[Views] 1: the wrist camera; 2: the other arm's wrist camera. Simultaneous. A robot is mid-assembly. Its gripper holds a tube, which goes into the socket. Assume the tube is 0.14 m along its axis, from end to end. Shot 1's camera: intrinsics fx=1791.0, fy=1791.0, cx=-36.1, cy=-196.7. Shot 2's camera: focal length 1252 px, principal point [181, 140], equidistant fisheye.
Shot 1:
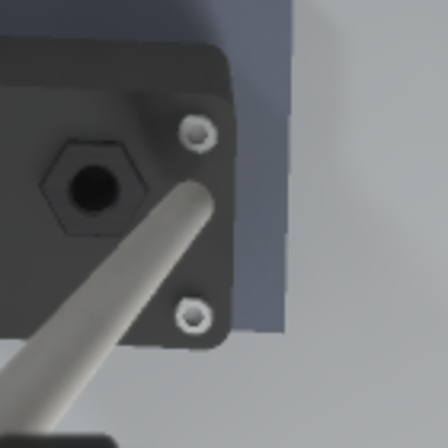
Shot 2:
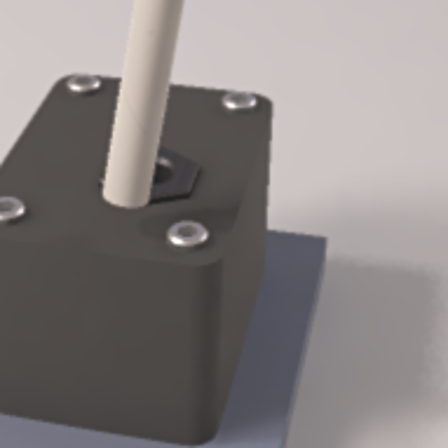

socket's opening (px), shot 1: [93, 190]
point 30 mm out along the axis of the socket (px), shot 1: [82, 260]
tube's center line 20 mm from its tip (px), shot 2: [149, 61]
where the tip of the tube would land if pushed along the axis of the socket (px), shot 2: [126, 221]
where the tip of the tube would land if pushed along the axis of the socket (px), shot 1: [190, 195]

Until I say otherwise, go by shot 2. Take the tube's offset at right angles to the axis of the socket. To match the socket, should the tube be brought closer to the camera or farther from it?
Farther

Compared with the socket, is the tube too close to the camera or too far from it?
Too close
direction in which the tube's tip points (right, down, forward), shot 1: [0.25, 0.06, 0.97]
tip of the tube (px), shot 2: [125, 196]

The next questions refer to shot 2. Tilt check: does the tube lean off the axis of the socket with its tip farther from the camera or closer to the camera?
closer
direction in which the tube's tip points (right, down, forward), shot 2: [-0.17, 0.90, 0.41]
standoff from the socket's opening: 4 mm

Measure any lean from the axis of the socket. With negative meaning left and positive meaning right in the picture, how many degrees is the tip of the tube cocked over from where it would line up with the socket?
-9.6°

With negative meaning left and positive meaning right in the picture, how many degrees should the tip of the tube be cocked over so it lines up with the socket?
9.6°
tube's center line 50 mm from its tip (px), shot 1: [132, 273]

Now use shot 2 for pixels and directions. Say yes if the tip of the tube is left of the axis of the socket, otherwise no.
yes
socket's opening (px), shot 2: [150, 170]
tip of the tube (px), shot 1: [190, 204]

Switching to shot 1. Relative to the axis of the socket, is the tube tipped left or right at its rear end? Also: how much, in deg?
left, 8.4°

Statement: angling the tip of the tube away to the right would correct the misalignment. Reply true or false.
false

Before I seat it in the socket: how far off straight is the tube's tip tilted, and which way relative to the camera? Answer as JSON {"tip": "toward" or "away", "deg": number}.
{"tip": "away", "deg": 7.5}

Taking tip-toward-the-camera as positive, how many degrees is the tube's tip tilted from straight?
-7.5 degrees
